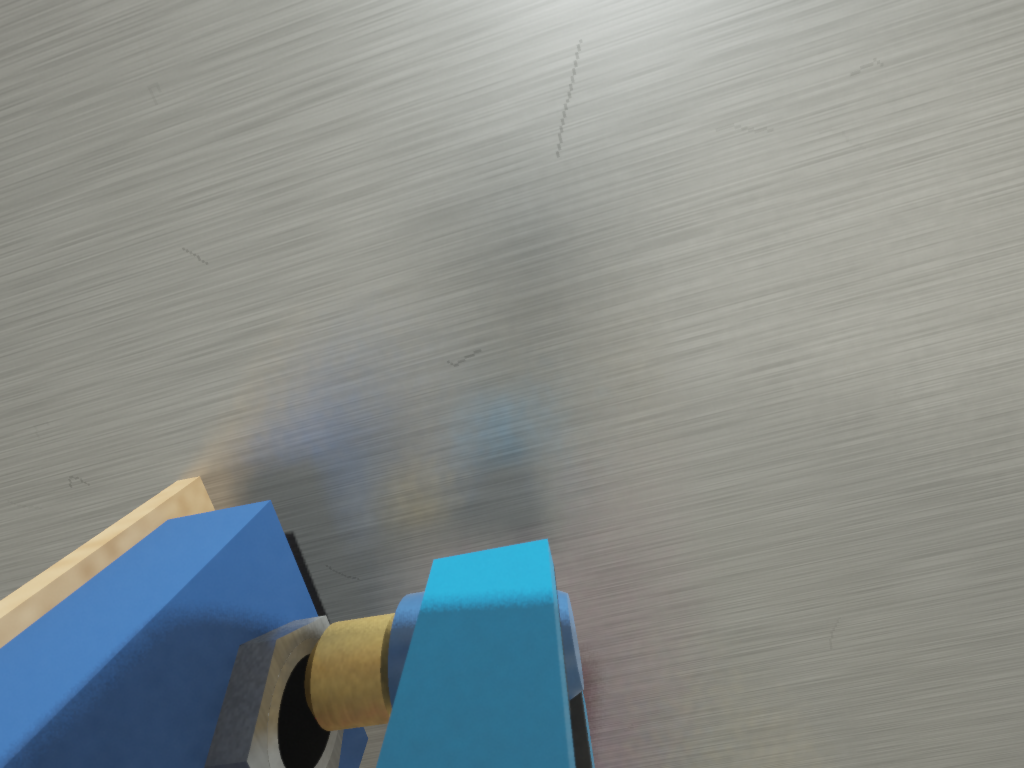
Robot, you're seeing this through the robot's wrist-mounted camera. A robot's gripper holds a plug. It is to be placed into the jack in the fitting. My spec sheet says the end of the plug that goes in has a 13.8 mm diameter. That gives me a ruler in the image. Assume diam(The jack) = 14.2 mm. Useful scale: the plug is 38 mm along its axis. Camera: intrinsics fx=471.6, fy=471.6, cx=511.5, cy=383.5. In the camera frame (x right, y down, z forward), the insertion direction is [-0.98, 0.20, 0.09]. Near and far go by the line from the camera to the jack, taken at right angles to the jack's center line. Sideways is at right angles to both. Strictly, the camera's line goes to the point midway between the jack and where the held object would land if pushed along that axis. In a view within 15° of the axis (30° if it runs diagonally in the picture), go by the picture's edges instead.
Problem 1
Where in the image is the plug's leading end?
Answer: (322, 675)

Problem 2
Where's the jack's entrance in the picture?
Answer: (308, 711)

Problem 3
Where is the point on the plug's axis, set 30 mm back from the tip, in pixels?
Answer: (520, 647)

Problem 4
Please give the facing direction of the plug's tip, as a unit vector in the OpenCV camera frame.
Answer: [-0.98, 0.19, 0.09]

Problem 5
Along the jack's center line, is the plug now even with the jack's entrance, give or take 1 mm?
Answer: yes

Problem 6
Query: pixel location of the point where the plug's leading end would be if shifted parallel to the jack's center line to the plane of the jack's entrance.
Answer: (321, 675)

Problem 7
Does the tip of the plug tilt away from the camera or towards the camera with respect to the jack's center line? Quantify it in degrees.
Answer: towards, 0.4 degrees

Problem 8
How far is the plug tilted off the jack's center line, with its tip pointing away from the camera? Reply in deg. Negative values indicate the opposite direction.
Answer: -0.4

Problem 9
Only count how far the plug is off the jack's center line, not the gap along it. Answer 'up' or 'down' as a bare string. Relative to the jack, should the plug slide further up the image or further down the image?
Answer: down

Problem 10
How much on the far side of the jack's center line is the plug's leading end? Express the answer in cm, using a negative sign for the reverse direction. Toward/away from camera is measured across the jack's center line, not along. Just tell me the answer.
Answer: +0.3

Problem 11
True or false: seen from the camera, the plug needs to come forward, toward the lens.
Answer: True

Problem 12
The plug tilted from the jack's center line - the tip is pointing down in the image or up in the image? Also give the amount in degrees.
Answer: up, 0.4 degrees

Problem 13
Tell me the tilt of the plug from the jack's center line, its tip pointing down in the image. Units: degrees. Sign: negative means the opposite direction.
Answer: -0.4
